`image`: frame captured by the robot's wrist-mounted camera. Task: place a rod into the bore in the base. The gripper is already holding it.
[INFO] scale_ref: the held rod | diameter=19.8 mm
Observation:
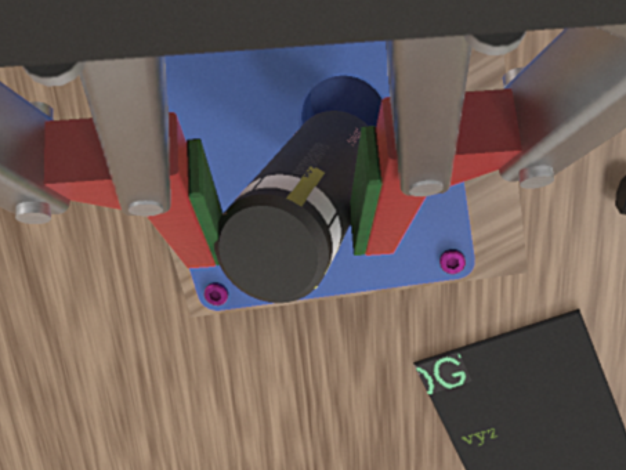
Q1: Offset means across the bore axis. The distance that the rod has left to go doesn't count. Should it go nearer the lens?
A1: Yes

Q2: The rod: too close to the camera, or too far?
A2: Too far

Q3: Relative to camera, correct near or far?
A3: Near

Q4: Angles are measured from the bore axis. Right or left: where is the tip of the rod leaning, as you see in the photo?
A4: right

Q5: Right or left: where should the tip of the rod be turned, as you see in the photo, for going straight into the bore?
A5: left
